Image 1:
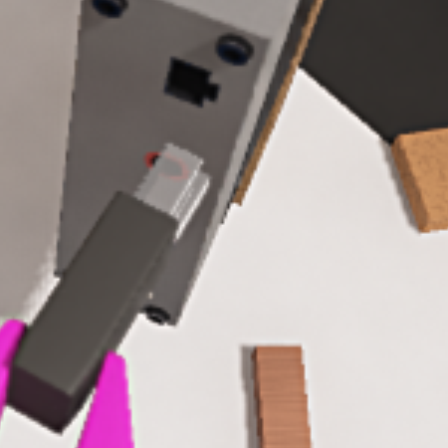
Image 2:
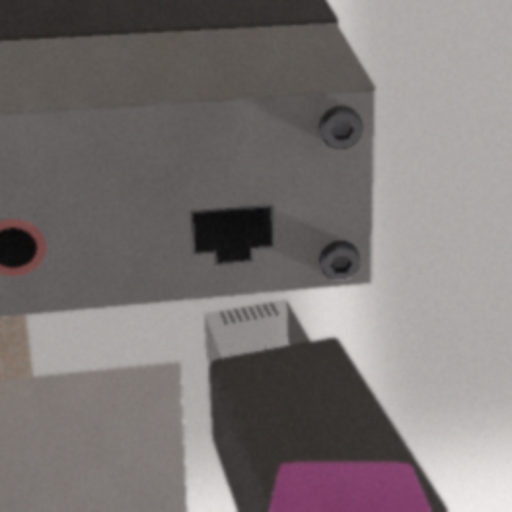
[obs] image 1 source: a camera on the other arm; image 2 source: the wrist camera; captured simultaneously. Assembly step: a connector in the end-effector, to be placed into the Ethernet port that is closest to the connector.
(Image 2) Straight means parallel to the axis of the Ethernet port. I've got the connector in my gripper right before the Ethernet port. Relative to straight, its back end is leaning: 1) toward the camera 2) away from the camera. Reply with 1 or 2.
1
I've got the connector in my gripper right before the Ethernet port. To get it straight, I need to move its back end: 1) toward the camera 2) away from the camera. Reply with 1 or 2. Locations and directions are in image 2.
2
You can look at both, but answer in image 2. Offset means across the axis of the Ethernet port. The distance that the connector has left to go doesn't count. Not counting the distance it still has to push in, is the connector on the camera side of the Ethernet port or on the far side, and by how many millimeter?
On the far side, 5.3 mm.
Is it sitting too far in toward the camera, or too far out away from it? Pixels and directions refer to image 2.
Too far out away from it
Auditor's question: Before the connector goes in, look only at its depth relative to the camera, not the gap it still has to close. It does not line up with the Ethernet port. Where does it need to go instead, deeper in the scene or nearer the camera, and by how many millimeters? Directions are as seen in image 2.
Nearer the camera, 5.3 mm
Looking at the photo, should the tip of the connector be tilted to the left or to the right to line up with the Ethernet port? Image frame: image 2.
To the right.
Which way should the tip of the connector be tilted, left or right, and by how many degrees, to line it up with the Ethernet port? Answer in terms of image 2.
Right, 9 degrees
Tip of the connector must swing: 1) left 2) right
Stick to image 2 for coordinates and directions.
2
